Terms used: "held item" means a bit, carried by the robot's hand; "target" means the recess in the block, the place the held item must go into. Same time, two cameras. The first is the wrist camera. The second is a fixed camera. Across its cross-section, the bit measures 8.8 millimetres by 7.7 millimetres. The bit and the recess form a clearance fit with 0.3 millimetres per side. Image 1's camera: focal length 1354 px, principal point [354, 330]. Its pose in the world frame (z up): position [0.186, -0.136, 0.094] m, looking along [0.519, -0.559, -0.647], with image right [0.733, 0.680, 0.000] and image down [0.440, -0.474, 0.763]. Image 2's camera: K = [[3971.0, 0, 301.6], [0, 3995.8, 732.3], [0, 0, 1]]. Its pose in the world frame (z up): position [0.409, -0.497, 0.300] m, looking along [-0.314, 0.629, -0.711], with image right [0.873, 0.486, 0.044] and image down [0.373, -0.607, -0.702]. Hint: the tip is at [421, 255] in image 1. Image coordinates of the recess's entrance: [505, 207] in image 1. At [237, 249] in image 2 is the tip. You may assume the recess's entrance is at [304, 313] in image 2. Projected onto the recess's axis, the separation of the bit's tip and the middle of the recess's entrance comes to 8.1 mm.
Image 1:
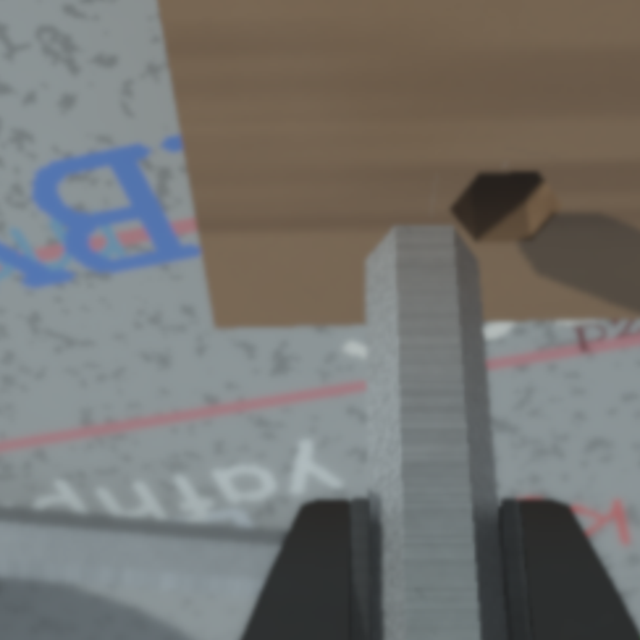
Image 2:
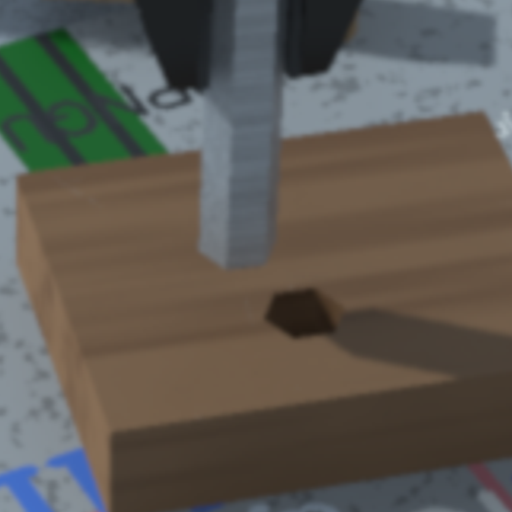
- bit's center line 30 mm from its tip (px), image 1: [437, 595]
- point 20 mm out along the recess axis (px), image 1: [525, 397]
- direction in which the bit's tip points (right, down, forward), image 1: [0.00, -0.76, 0.65]
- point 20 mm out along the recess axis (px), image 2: [312, 170]
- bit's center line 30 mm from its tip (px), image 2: [246, 26]
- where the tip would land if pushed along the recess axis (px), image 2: [235, 306]
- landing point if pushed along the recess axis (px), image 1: [418, 184]
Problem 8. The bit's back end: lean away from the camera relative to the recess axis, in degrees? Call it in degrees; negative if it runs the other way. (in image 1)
0
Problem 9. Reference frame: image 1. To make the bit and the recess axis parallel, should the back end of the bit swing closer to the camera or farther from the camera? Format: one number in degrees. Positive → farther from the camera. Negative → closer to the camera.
0
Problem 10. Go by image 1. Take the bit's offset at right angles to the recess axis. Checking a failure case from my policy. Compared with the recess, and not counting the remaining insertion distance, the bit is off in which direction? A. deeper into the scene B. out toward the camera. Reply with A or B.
B
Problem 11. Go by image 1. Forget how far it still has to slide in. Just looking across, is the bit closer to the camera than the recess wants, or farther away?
closer
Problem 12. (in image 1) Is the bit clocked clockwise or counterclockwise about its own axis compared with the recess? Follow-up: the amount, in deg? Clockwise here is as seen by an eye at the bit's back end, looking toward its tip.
clockwise, 2°
